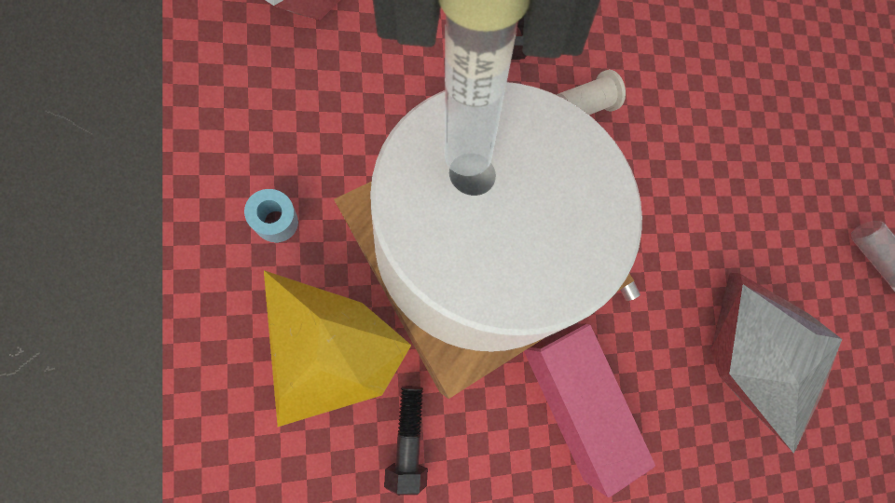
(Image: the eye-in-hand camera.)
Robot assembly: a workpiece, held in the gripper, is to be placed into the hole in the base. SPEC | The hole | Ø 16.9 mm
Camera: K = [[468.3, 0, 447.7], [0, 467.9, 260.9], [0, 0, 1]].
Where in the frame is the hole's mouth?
(472, 174)
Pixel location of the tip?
(468, 156)
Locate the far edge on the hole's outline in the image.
(478, 154)
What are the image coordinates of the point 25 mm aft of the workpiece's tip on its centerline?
(472, 110)
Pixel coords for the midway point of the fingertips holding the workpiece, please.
(481, 24)
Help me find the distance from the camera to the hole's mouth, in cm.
17.1 cm
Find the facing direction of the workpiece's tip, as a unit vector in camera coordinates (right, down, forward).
[-0.01, 0.32, 0.95]
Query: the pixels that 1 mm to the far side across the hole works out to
2.5
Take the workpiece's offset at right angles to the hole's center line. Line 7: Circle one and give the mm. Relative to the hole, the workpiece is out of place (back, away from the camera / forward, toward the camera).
Back, away from the camera, 1.3 mm
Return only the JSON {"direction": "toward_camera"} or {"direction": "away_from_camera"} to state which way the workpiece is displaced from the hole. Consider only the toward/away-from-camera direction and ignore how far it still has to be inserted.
{"direction": "away_from_camera"}
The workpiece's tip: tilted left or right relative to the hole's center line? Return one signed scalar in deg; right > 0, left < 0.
+6.1
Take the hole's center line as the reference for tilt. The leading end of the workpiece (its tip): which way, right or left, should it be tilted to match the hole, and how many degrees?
Left, 6.1°
